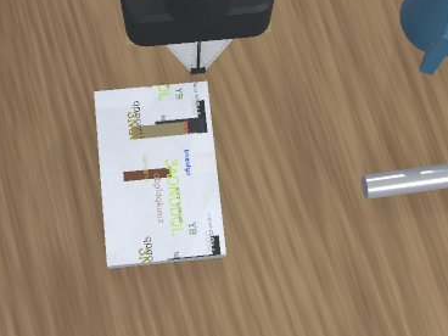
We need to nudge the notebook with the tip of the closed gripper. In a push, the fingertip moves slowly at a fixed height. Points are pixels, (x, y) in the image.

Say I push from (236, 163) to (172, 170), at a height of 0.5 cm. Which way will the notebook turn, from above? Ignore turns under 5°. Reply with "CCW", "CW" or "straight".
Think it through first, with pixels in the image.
In the image, it goes mostly left.
The center of mass is at (158, 173).
The push's line passes through the center of mass.
Pushing left, through the center of mass, slides it with almost no turn.
Answer: straight
